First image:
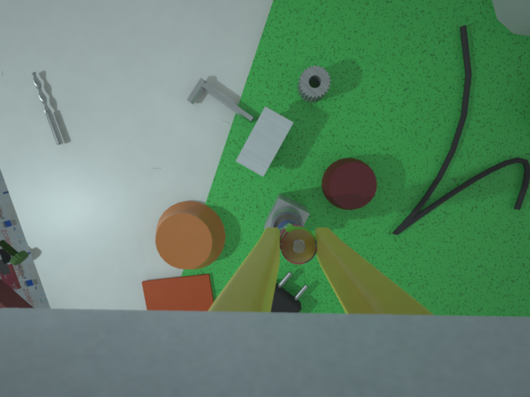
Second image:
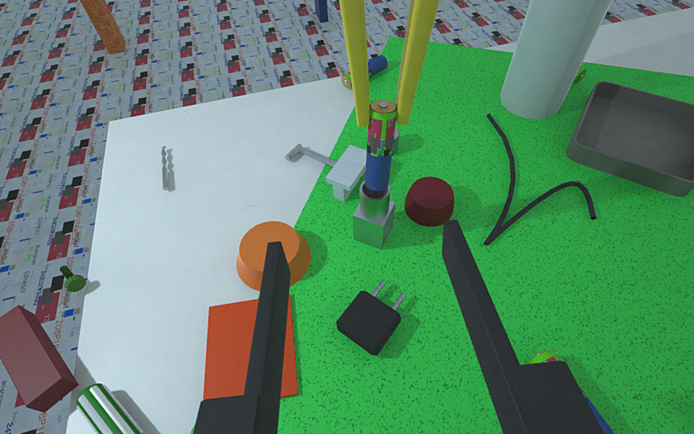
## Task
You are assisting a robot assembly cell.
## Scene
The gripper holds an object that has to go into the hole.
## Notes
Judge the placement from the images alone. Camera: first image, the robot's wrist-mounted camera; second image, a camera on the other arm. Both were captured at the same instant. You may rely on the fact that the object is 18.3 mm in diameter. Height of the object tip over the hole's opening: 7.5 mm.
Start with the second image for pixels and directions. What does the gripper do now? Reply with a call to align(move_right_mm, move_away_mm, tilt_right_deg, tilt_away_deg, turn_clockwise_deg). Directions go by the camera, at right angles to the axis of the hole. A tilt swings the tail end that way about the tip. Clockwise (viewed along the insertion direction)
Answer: align(-1.0, 1.5, -2, -8, 0)

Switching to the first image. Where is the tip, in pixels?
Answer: (288, 232)

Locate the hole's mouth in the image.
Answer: (287, 228)

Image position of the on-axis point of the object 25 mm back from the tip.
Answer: (291, 236)

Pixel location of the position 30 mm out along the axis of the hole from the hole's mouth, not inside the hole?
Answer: (288, 238)

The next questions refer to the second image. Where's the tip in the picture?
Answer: (376, 183)

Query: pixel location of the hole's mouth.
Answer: (375, 188)

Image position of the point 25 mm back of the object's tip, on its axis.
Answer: (378, 156)

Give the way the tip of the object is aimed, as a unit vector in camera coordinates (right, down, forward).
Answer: [-0.01, 0.71, 0.70]

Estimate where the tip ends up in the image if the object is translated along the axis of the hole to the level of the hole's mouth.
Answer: (376, 190)

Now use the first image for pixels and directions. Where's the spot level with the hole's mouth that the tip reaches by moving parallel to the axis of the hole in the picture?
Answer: (288, 230)

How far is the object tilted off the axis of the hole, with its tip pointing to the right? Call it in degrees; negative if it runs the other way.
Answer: -3

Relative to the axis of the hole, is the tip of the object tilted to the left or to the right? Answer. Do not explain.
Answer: Left

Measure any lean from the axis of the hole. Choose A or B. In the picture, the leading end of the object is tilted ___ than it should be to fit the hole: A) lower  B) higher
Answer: A
